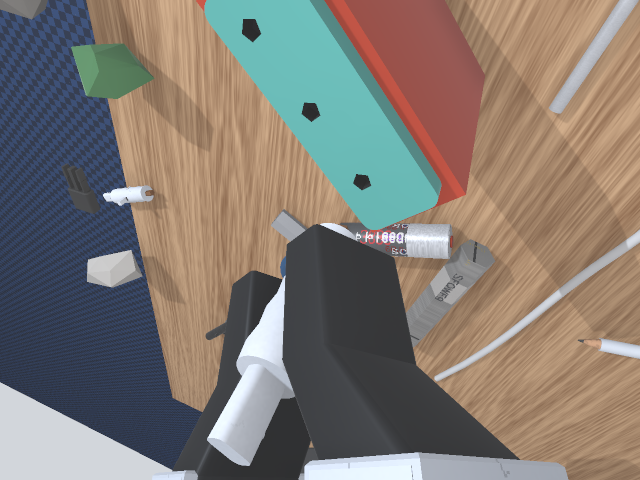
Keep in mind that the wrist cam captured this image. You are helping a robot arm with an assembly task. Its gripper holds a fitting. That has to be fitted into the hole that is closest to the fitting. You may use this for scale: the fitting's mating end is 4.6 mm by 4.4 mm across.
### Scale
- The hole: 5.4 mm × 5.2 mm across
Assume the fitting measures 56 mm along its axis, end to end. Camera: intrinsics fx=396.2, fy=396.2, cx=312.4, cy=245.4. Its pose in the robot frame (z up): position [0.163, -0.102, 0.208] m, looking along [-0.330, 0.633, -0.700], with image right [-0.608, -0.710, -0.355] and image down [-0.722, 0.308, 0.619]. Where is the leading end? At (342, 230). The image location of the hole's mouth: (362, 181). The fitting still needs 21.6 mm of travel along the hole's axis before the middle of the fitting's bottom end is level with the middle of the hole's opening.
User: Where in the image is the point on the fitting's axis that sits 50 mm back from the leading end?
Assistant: (247, 416)

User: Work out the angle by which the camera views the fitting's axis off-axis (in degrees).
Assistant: 42°

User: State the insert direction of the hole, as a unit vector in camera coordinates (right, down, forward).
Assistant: [0.36, -0.62, 0.70]

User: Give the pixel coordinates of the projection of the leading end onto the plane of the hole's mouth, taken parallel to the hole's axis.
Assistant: (364, 186)

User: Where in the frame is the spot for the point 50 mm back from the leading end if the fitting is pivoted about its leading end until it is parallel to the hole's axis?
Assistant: (247, 416)

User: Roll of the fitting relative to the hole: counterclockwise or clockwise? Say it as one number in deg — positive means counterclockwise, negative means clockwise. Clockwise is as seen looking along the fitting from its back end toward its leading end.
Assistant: -1

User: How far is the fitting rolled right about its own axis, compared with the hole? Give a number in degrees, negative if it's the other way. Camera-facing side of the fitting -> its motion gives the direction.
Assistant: 1

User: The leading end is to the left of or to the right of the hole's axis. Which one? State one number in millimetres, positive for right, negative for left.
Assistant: 1.3

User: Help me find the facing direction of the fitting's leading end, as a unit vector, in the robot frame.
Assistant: [0.00, 0.00, -1.00]

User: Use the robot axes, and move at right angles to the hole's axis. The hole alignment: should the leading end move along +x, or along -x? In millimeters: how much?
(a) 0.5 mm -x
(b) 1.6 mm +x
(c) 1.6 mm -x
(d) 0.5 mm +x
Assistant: b

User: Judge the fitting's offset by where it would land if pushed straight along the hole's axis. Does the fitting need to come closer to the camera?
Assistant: Yes.

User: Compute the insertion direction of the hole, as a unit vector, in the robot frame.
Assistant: [0.00, 0.00, -1.00]

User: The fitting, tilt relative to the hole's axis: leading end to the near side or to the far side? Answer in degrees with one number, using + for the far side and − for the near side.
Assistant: 0

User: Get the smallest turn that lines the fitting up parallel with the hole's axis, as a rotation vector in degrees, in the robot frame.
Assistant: [0, 0, 0]

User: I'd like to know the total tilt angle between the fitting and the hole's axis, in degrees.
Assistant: 0°
